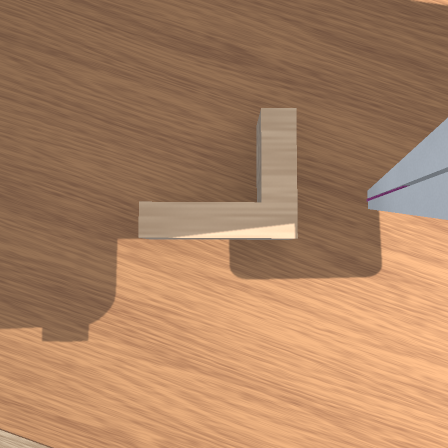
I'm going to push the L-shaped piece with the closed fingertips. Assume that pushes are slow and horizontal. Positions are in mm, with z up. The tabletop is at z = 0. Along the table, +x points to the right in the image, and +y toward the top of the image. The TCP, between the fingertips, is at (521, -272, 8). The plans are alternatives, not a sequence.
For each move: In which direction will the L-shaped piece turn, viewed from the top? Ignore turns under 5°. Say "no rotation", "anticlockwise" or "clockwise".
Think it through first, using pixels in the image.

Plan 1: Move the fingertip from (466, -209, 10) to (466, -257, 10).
Center of mass: (240, 198)
Path: (272, 83) to (272, 171)
Looking along the push, its line passes 17 mm left of the center of mass.
Pushing on the left turns it clockwise.
Answer: clockwise

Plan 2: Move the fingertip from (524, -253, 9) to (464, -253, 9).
Center of mass: (240, 198)
Path: (381, 164) to (269, 163)
Looking along the push, its line passes 19 mm right of the center of mass.
Pushing on the right turns it counterclockwise.
Answer: anticlockwise

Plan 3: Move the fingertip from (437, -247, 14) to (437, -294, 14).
Center of mass: (240, 198)
Path: (218, 149) to (218, 241)
Looking along the push, its line passes 11 mm right of the center of mass.
Pushing on the right turns it counterclockwise.
Answer: anticlockwise

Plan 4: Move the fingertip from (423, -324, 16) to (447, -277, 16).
Center of mass: (240, 198)
Path: (189, 301) to (237, 207)
Looking along the push, its line passes 1 mm right of the center of mass.
That leaves almost no lever to turn it.
Answer: no rotation

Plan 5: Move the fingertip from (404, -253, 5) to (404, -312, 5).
Center of mass: (240, 198)
Path: (157, 165) to (155, 275)
Looking along the push, its line passes 44 mm right of the center of mass.
Pushing on the right turns it counterclockwise.
Answer: anticlockwise

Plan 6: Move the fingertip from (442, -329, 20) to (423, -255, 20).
Center of mass: (240, 198)
Path: (228, 314) to (189, 163)
Looking along the push, its line passes 21 mm left of the center of mass.
Pushing on the left turns it clockwise.
Answer: clockwise

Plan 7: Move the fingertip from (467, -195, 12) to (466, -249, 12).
Center of mass: (240, 198)
Path: (273, 56) to (274, 154)
Looking along the push, its line passes 18 mm left of the center of mass.
Pushing on the left turns it clockwise.
Answer: clockwise
